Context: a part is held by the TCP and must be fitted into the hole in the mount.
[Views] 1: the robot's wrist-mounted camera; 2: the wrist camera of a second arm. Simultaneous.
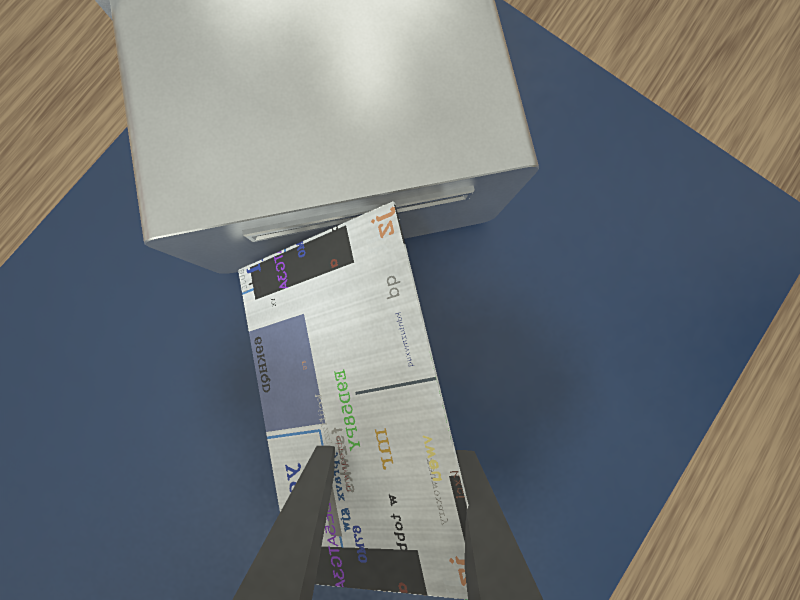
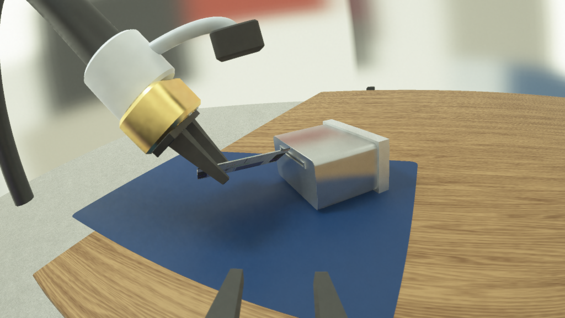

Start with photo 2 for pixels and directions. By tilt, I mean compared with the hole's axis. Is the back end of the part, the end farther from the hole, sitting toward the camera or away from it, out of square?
Toward the camera

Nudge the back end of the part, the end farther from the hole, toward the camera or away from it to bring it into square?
Away from it

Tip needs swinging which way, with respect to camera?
Toward the camera.

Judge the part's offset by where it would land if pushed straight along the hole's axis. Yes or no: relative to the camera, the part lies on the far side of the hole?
Yes

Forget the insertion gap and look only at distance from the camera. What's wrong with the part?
Too far from the camera.

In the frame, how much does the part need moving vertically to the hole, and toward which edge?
2.9 mm, toward the bottom edge

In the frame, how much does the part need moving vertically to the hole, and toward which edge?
2.9 mm, toward the bottom edge

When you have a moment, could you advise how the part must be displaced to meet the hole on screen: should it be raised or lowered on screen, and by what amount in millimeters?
Lowered, 2.9 mm

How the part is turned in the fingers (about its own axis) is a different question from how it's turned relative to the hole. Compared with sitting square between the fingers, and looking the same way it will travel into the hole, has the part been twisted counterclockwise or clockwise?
counterclockwise

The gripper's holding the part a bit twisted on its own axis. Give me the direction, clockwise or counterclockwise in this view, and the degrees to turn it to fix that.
Clockwise, 29°

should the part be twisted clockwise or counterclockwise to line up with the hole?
clockwise

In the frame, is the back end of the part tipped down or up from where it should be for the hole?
up
